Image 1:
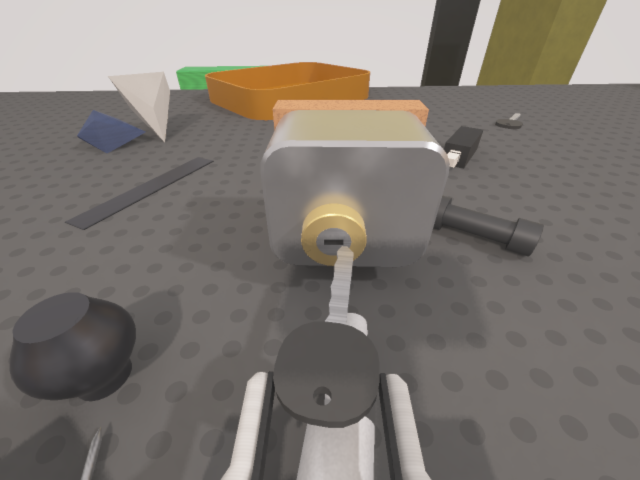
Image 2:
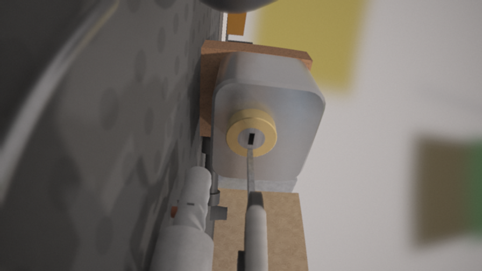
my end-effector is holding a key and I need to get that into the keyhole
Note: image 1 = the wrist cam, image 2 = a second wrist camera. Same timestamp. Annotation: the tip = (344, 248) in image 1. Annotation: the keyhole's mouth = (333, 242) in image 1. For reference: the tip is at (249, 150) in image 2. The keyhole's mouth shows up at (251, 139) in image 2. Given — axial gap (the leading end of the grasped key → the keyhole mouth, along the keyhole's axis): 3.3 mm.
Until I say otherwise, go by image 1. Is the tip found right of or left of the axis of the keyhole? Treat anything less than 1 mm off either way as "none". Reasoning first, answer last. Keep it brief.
Tip at (344, 248), keyhole at (333, 242)
Gap along the axis ≈ 3.3 mm
Pushed straight in, it lands at (344, 243)
Its miss has a component of 10.5 px right
Scale that way ≈ 2.8 px/mm
Offset = 10.5 / 2.8 = 3.8 mm
=> Right
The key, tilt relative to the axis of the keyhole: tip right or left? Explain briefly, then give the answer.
Tip at (344, 248)
50 mm back along its center line: (323, 389)
If it were straight, that would be at (353, 392)
The difference has a component of 29.3 px left
At about 4.55 px/mm, that's 29.3 / 4.55 = 6.4 mm
Its tail end leans asin(6.4 / 50) = 7° that way, so its tip points right
=> Right
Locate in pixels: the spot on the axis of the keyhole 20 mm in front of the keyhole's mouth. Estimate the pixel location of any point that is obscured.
(334, 282)
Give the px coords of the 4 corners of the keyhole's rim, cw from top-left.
(324, 239), (343, 239), (343, 245), (323, 244)
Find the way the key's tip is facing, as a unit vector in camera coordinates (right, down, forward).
[0.17, -0.62, 0.77]
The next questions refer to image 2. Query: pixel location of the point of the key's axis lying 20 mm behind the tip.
(250, 179)
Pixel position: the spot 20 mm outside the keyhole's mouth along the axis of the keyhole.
(252, 171)
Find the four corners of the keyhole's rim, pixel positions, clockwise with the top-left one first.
(249, 132), (255, 133), (253, 145), (247, 144)
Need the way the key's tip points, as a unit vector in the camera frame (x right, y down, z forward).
[0.01, -0.52, 0.86]
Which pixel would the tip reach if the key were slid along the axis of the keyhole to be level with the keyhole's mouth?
(249, 145)
